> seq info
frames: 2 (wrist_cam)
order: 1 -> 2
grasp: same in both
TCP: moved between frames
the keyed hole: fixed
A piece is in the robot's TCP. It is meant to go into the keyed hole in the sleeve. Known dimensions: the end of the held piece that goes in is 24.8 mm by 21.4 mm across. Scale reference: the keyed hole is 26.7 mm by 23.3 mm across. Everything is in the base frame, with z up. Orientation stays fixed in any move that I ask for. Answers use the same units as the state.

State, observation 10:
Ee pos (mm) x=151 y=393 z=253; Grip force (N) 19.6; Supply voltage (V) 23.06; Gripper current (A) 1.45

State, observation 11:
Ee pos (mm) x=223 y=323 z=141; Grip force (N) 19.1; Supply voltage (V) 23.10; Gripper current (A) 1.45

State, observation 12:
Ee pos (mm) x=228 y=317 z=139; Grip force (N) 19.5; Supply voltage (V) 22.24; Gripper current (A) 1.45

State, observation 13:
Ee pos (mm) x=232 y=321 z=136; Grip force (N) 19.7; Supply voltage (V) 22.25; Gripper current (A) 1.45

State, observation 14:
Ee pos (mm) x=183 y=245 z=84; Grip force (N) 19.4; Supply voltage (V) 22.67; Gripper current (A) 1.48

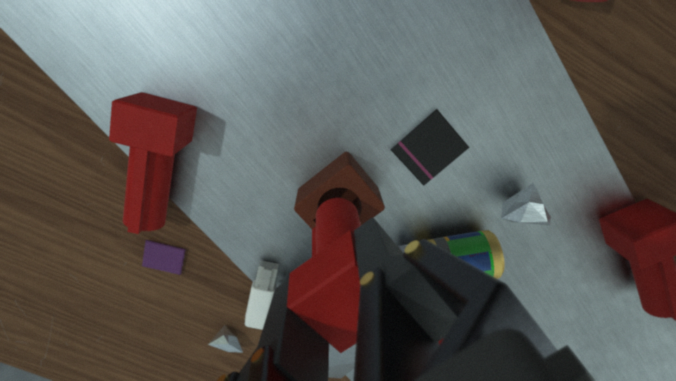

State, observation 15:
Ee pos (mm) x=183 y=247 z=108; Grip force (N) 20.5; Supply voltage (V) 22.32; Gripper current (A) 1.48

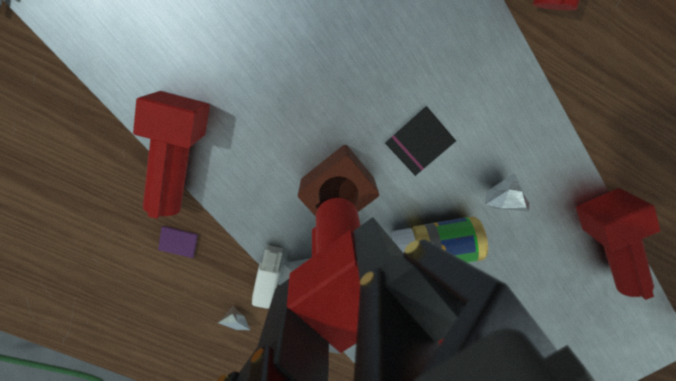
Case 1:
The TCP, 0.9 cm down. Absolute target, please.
x=183 y=247 z=99
